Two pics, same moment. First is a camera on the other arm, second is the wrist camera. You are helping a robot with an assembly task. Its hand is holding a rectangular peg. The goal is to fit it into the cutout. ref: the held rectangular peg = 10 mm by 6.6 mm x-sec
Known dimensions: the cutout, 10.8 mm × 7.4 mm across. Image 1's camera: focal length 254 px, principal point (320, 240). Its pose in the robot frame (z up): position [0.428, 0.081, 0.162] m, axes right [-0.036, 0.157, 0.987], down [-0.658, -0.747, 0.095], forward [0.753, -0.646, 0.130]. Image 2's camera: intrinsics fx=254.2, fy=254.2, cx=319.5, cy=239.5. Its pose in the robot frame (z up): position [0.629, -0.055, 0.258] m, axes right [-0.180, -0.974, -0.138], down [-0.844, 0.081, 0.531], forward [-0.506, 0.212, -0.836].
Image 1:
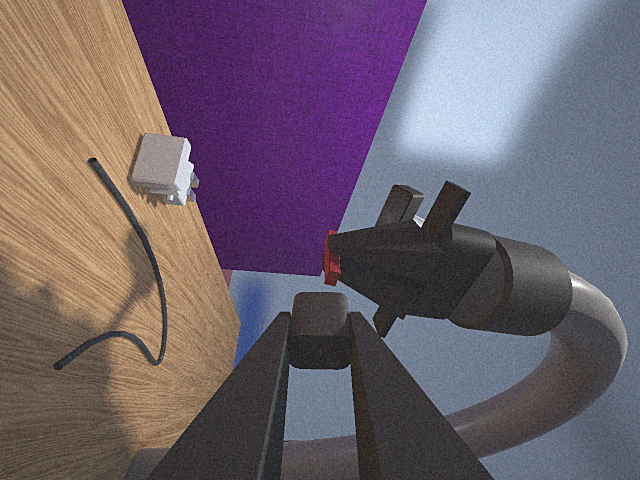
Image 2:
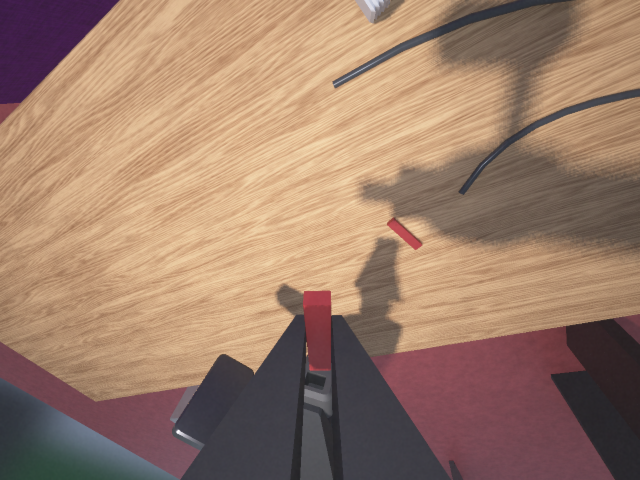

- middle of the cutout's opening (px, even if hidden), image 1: (329, 304)
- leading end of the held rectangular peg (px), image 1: (332, 278)
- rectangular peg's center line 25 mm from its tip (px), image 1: (331, 253)
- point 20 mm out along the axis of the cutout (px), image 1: (329, 276)
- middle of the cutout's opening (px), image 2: (315, 380)
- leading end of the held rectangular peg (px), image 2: (320, 363)
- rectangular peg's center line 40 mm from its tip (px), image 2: (317, 309)
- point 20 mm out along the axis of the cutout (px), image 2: (313, 361)
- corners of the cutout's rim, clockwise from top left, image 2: (307, 370), (326, 376), (322, 390), (303, 384)
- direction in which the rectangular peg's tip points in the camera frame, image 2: [0.02, 0.80, 0.60]
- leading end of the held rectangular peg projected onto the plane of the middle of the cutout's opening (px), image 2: (321, 385)
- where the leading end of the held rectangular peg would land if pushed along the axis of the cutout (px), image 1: (333, 310)

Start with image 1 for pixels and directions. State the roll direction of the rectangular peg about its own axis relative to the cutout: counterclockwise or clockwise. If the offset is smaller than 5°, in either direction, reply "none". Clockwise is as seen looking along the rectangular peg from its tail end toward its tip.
counterclockwise

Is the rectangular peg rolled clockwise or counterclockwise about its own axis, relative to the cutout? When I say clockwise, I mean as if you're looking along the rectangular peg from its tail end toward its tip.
counterclockwise

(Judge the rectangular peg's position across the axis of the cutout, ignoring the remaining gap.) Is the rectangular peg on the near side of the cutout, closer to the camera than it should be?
No

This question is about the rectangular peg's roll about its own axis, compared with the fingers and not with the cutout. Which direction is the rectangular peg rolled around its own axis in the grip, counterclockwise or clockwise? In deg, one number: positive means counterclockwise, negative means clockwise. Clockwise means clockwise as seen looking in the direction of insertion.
0.1

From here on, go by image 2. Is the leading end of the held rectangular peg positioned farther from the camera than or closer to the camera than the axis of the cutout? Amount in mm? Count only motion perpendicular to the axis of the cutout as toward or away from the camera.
closer, 2.9 mm

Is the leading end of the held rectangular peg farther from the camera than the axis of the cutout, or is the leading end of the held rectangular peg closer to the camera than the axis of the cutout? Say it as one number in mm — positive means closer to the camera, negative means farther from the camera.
2.9
